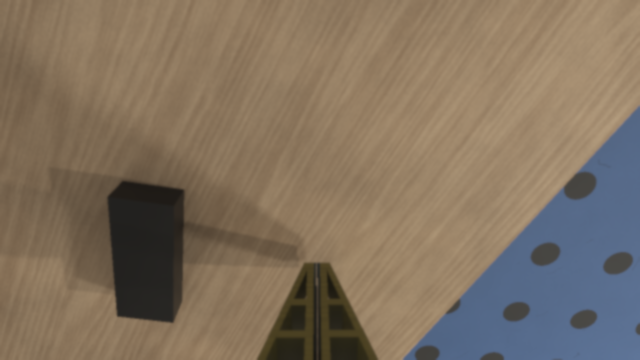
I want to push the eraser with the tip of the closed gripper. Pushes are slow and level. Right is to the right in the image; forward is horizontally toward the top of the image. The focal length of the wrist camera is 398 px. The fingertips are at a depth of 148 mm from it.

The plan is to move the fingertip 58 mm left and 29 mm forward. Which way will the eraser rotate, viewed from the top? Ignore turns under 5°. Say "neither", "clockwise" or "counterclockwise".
counterclockwise

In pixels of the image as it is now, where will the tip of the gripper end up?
[144, 205]

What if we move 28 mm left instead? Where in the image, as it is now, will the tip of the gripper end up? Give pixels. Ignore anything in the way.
[240, 273]

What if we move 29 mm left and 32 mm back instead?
[246, 334]
